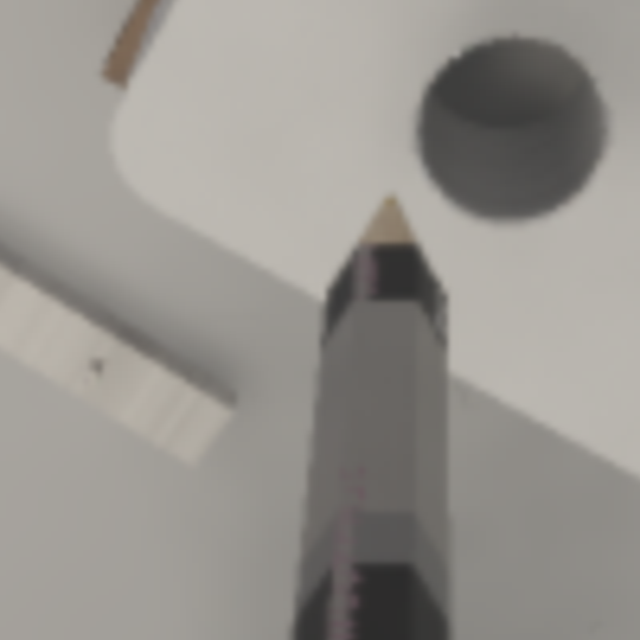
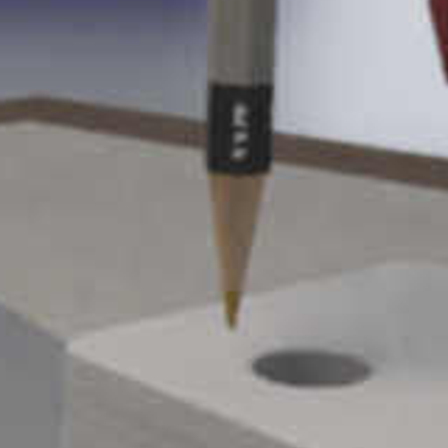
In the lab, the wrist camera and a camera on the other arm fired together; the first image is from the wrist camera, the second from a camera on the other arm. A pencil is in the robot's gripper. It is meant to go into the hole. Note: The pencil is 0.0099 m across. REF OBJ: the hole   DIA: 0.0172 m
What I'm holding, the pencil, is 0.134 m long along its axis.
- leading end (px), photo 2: [231, 328]
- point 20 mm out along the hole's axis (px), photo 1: [518, 207]

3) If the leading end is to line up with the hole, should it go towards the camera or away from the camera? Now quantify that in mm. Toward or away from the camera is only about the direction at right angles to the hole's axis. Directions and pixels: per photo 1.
towards, 4.0 mm

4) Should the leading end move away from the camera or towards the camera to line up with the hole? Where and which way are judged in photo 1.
towards
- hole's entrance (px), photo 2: [312, 366]
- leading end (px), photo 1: [390, 199]
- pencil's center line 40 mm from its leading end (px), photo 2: [241, 45]
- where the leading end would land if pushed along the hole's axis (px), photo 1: [391, 178]
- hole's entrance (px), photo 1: [511, 132]
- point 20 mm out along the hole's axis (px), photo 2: [318, 228]
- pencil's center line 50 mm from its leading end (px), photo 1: [380, 432]

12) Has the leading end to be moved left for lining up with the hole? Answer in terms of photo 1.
no
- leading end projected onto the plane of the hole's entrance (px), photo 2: [229, 367]
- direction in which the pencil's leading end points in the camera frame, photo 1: [0.03, -0.51, 0.86]

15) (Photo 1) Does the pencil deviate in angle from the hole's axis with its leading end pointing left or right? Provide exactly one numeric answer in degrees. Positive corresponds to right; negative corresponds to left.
0
